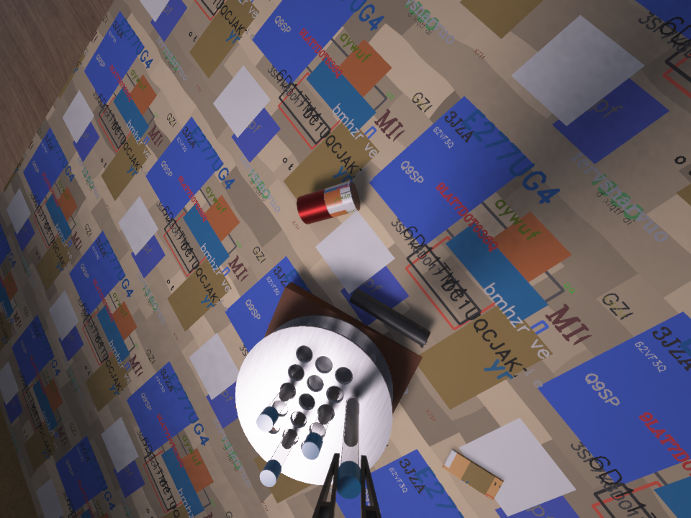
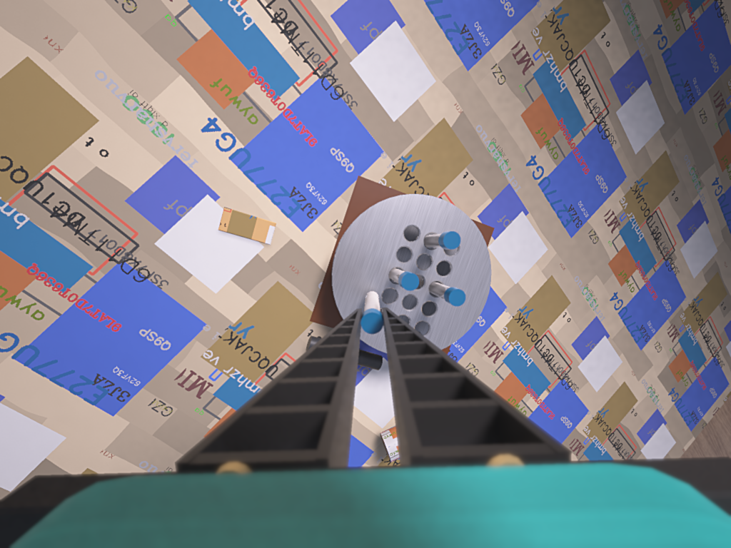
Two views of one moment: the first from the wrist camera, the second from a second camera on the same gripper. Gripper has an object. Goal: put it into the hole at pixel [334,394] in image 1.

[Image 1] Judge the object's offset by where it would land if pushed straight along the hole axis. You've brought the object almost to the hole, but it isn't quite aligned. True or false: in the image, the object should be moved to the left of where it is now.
True
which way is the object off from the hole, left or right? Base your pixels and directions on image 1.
right
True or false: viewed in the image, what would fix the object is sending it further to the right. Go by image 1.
False
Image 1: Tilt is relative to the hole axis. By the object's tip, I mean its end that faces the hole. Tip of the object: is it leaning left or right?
Left.
